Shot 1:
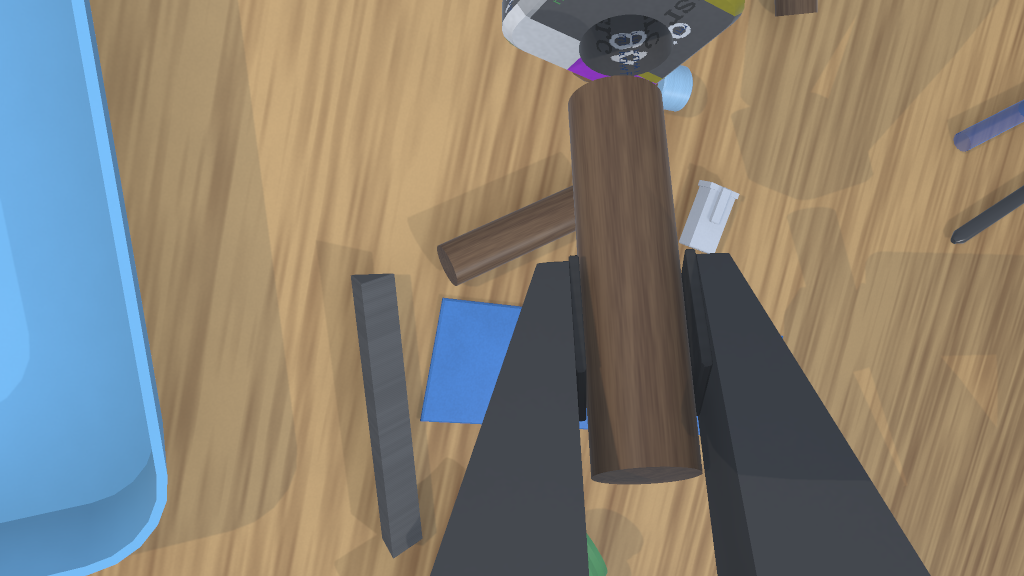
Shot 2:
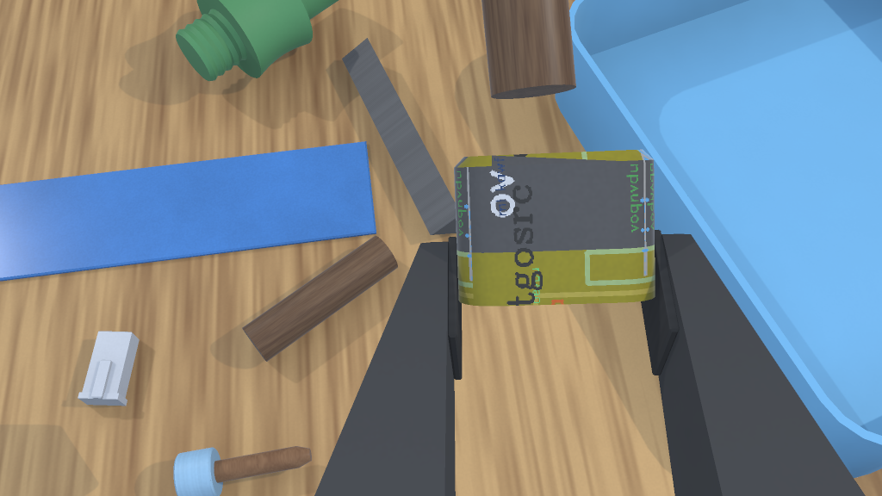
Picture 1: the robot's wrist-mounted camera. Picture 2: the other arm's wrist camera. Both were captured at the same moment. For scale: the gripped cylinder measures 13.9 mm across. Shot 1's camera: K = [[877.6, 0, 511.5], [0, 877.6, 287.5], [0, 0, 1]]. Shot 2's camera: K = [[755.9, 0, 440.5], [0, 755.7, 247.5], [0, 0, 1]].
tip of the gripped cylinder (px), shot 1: (614, 102)
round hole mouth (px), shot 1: (625, 47)
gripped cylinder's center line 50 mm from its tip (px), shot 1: (643, 439)
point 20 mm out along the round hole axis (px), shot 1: (632, 158)
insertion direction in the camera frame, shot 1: [0.01, -0.91, 0.41]
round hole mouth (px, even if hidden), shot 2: (525, 155)
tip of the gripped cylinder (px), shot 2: (533, 92)
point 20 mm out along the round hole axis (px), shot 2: (521, 30)
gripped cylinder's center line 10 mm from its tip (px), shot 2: (527, 30)
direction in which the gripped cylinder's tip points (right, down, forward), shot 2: [0.10, 0.99, 0.07]
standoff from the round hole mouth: 10.2 mm
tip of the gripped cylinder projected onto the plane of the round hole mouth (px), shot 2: (535, 155)
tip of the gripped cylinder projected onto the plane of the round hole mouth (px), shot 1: (612, 47)
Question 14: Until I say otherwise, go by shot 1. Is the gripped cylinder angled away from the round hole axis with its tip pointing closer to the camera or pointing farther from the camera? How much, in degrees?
closer, 4°
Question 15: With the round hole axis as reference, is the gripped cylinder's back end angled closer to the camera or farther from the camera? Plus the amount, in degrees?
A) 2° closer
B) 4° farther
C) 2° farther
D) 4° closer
B
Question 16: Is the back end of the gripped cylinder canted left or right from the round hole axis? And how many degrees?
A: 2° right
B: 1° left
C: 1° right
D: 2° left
A
